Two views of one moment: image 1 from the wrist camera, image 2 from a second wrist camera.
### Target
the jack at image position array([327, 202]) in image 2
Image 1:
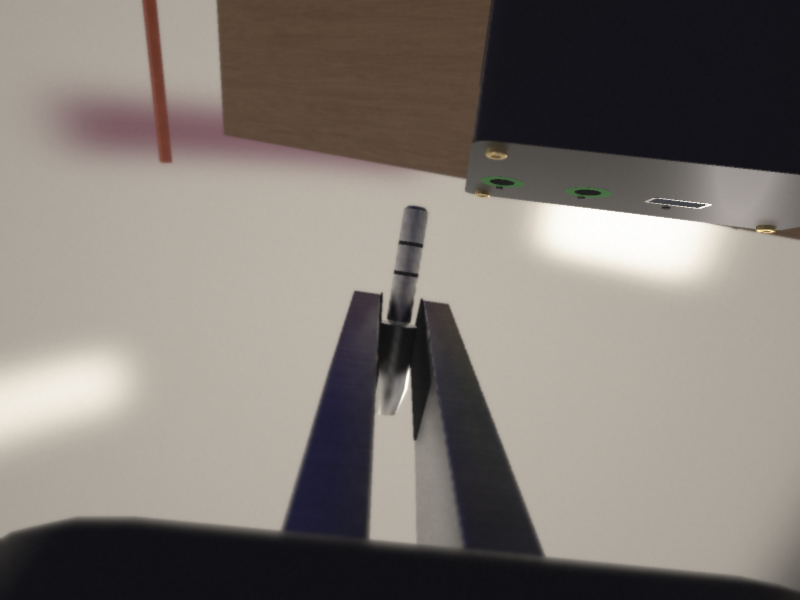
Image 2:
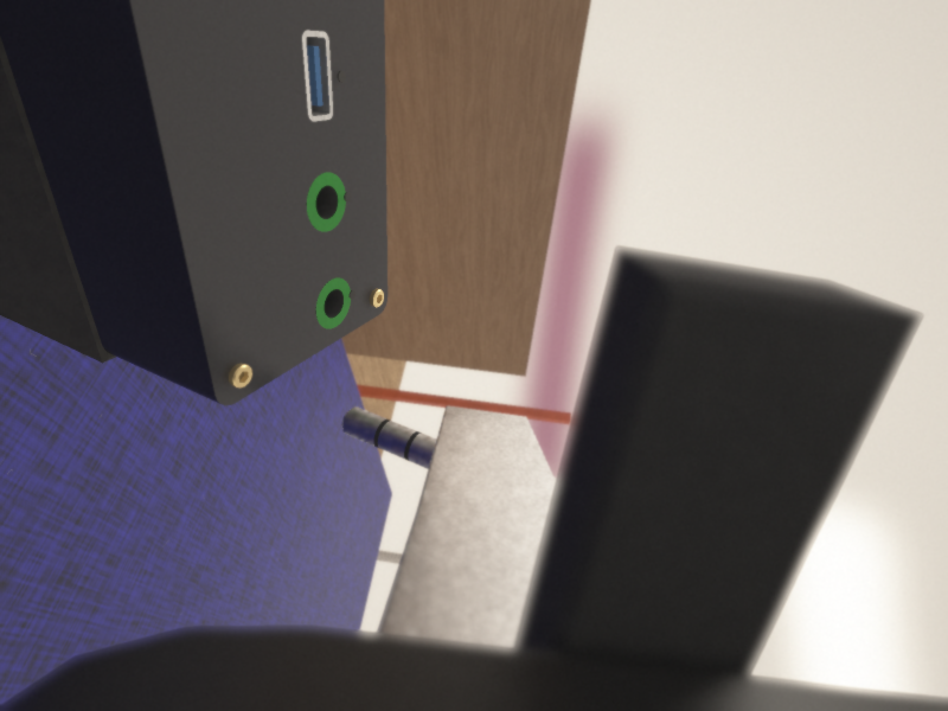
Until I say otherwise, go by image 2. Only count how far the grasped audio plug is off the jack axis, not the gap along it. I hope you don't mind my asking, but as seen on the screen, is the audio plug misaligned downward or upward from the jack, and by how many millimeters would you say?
Downward, 42 mm
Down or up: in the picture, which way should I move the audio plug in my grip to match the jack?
up
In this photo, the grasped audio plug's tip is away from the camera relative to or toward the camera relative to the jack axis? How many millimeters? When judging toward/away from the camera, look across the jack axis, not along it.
Away, 15 mm
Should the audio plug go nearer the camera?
Yes
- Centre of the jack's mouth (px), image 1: [587, 192]
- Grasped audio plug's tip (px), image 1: [416, 207]
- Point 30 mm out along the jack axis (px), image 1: [568, 304]
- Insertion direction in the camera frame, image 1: [0.14, -0.99, -0.05]
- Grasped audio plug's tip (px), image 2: [348, 419]
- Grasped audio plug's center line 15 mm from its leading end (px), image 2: [406, 443]
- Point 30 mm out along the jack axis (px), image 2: [457, 233]
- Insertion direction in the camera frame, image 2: [-0.88, -0.29, 0.37]
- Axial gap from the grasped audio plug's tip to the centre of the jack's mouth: 11 mm
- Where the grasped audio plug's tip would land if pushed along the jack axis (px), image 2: [309, 402]
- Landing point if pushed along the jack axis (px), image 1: [423, 162]
